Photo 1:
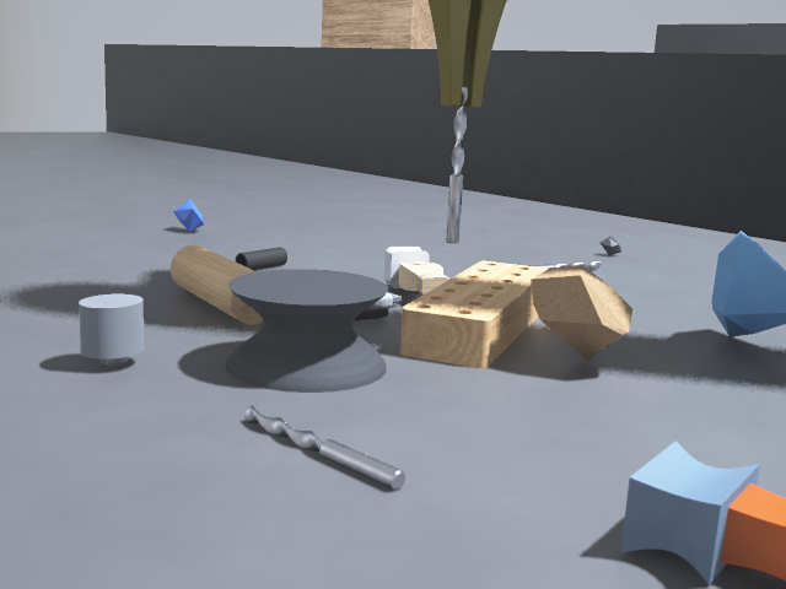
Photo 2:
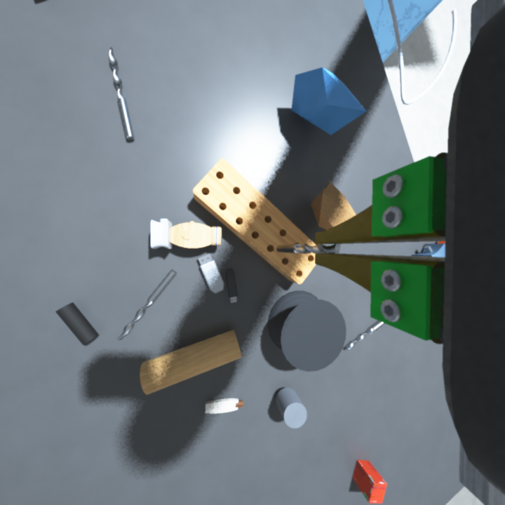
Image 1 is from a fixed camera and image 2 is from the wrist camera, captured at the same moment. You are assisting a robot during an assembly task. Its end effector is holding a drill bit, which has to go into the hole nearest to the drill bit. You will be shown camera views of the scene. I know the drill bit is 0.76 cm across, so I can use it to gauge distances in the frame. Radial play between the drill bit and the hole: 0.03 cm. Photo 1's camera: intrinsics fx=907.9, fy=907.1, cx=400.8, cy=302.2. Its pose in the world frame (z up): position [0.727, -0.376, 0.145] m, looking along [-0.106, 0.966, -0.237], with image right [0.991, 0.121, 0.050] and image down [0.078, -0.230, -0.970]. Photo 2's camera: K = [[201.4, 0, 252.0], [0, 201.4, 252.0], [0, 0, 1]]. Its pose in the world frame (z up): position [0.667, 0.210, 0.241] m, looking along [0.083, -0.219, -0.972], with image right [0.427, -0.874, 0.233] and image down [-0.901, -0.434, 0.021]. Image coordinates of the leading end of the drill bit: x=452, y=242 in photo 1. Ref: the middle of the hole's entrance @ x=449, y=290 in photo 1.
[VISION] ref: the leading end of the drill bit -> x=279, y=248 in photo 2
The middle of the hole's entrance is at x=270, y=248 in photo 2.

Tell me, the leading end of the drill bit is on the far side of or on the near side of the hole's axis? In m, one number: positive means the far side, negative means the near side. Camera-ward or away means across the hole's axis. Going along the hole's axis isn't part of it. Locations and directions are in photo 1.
0.0000
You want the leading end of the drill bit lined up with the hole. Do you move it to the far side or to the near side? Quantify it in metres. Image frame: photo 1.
0.0000 m
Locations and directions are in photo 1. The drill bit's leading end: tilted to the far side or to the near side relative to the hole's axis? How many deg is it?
0 deg
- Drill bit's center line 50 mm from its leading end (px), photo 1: x=458, y=156
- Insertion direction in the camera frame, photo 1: [-0.05, 0.97, 0.24]
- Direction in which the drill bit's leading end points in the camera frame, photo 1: [-0.05, 0.97, 0.24]
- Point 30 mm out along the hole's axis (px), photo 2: x=280, y=248
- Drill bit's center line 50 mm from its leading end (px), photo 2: x=304, y=248
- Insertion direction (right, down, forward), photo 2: [-0.23, -0.02, 0.97]
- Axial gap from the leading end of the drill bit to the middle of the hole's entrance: 0.0285 m
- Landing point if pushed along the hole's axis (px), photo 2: x=270, y=248
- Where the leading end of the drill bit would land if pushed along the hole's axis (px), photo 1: x=449, y=290
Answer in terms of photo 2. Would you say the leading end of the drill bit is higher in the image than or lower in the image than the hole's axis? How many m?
Lower, 0.0002 m
